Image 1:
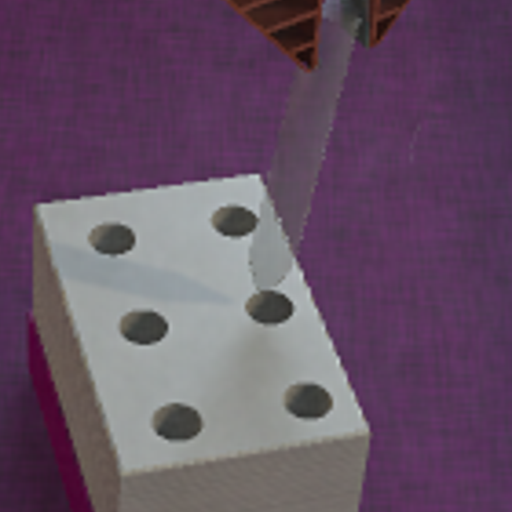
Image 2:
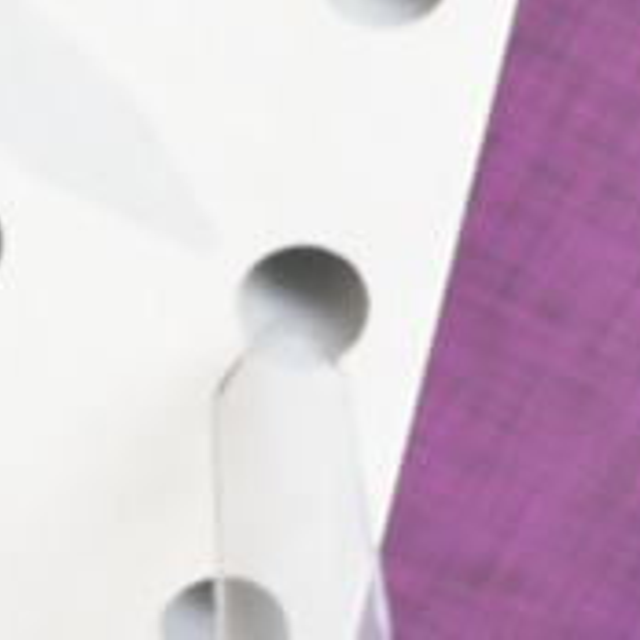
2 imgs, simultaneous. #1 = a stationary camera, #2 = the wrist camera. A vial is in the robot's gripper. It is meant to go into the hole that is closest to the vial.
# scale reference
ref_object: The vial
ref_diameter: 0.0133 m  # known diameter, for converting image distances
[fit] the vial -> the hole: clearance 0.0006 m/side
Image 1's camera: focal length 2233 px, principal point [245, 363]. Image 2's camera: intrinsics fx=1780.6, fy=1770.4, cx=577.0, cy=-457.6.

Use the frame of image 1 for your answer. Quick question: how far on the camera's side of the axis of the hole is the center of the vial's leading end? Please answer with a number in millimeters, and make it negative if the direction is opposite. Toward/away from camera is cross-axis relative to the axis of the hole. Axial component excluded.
0.5

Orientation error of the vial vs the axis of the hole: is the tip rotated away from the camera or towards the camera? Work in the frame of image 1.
Towards

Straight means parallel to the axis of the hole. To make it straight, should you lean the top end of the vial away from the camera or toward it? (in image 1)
toward

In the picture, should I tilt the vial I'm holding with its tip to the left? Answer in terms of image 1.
No

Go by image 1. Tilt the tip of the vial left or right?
Right

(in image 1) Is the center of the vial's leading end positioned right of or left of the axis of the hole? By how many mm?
Left, 2.4 mm

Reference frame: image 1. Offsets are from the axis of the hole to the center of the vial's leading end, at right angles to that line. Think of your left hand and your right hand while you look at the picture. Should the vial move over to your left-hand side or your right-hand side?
It should move over to the right-hand side.
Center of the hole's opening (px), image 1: [269, 307]
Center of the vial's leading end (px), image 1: [262, 292]
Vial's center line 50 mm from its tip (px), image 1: [296, 162]
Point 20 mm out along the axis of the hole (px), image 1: [274, 259]
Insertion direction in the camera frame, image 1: [-0.07, 0.69, 0.72]
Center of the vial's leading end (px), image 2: [275, 335]
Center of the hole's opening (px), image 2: [301, 307]
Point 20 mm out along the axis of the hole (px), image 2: [289, 424]
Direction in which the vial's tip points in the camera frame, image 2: [-0.22, -0.14, 0.97]
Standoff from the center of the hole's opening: 6.5 mm
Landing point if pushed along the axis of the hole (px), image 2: [279, 300]
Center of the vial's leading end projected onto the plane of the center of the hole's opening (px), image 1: [261, 307]
